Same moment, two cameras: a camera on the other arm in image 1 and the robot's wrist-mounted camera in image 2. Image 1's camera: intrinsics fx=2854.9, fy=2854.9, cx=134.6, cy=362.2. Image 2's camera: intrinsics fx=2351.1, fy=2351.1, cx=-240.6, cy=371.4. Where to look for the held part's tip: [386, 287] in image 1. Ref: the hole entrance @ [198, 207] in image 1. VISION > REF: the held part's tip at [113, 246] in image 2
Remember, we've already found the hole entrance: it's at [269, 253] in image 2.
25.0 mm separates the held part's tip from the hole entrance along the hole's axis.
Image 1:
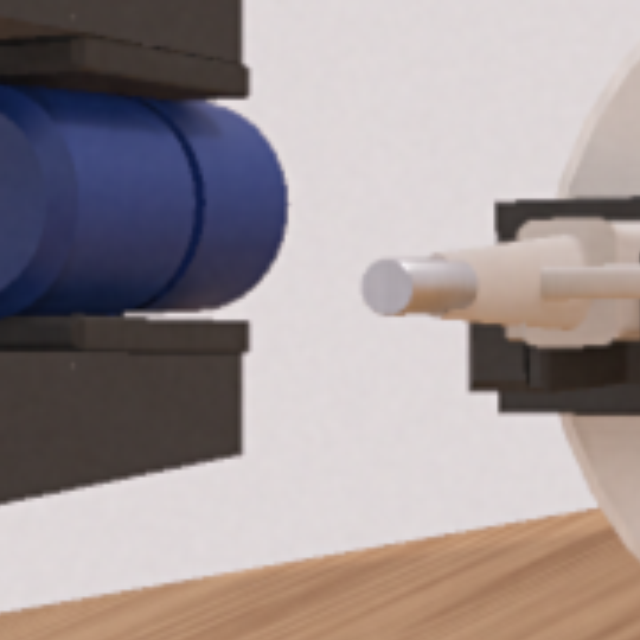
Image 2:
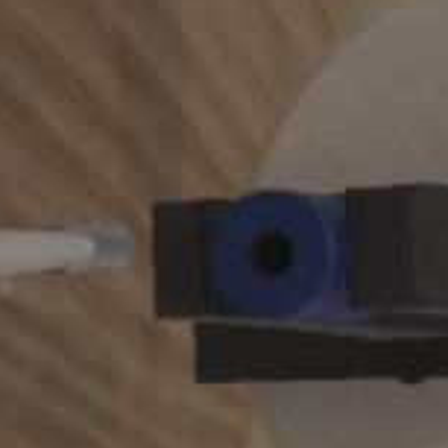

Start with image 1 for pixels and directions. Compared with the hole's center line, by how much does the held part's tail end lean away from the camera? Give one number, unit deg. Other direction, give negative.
3

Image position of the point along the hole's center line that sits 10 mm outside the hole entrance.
[279, 209]

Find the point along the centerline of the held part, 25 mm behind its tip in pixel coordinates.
[515, 283]

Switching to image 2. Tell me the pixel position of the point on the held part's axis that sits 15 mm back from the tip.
[37, 250]

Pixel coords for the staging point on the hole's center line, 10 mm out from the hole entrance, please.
[231, 249]

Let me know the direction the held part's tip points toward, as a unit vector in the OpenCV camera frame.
[0.52, -0.07, 0.85]

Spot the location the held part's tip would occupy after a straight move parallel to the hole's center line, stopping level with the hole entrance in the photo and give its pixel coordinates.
[218, 257]

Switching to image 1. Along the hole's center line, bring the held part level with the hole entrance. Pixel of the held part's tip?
[198, 292]
